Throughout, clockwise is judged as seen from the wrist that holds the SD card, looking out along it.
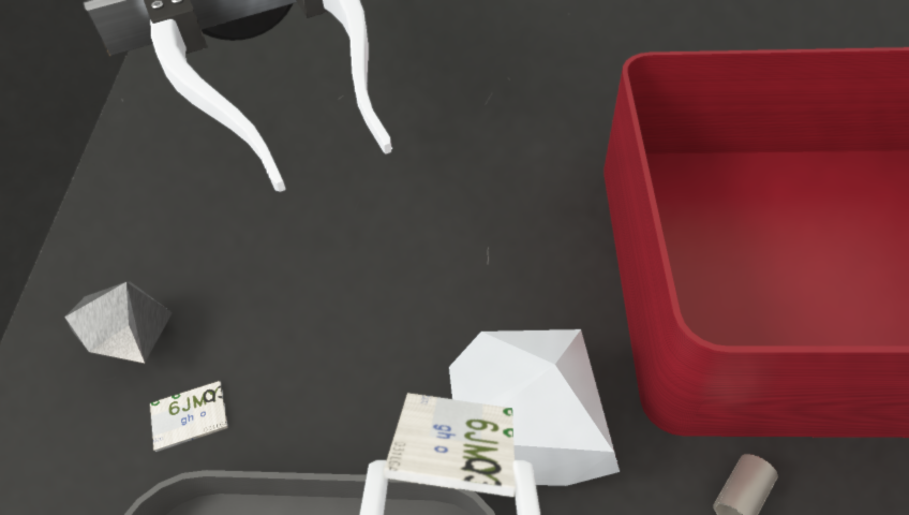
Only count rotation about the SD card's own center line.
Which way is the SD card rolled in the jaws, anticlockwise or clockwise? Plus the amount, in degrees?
7° clockwise
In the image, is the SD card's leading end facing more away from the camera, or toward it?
away
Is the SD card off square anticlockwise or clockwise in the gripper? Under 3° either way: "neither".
clockwise
